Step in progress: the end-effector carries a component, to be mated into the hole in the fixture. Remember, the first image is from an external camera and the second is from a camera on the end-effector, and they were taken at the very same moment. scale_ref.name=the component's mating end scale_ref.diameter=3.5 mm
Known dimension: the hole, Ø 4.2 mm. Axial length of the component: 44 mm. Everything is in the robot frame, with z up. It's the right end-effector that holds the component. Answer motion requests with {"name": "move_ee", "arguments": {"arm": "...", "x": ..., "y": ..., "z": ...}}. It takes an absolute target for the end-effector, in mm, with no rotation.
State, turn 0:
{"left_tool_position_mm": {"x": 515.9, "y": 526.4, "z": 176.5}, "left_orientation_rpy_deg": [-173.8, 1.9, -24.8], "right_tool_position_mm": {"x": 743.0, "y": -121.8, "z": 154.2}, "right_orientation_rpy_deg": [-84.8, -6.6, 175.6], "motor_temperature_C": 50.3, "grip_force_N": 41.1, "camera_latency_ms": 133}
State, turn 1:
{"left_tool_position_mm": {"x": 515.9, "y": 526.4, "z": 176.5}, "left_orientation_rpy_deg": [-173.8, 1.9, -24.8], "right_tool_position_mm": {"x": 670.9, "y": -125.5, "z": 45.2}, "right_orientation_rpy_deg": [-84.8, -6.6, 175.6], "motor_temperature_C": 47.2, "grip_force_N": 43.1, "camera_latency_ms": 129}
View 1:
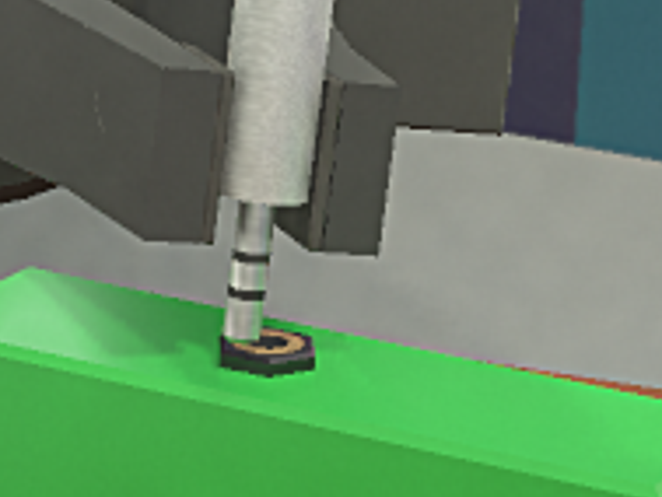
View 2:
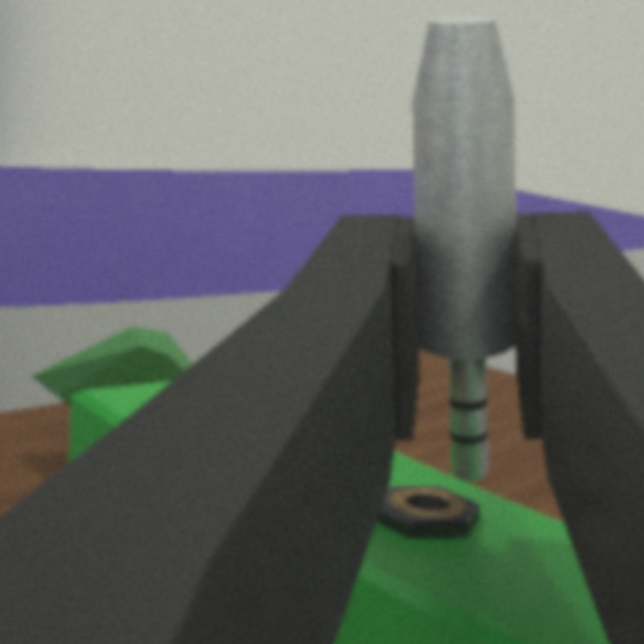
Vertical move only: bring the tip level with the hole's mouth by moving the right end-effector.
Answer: {"name": "move_ee", "arguments": {"arm": "right", "x": 670.9, "y": -125.5, "z": 43.6}}

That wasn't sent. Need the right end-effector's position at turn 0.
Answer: {"x": 743.0, "y": -121.8, "z": 154.2}

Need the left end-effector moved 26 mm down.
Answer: {"name": "move_ee", "arguments": {"arm": "left", "x": 515.9, "y": 526.4, "z": 150.5}}
